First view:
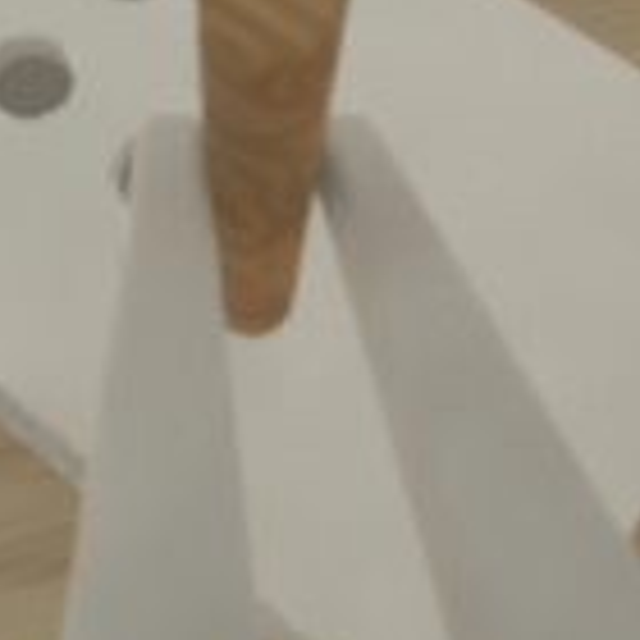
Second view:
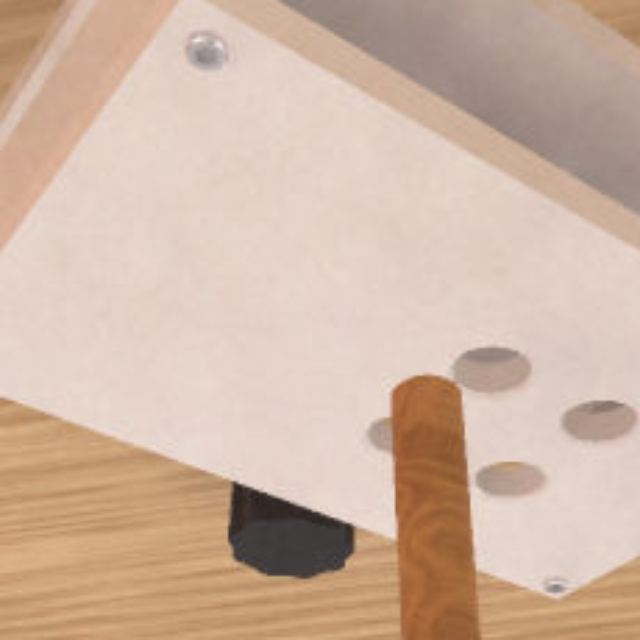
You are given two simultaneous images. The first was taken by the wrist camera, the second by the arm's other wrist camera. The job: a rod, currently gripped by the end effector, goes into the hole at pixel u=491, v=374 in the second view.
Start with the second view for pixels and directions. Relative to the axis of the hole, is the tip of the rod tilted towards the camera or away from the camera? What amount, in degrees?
1° away
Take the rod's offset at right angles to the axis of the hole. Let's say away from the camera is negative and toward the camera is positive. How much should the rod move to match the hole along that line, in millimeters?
-21.6 mm
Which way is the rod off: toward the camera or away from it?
Toward the camera, 21.6 mm.
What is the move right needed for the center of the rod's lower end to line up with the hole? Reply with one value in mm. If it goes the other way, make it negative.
+9.5
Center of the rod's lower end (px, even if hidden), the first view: (252, 295)
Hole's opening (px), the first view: (162, 172)
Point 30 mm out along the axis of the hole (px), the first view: (166, 84)
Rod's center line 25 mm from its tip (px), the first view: (256, 236)
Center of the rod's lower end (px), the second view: (425, 394)
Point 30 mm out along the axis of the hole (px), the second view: (494, 543)
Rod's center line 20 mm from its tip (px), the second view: (433, 520)
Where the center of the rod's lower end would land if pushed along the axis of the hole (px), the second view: (426, 283)
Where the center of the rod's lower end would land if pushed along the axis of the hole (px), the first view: (241, 334)
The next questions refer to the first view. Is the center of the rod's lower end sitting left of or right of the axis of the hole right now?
Right
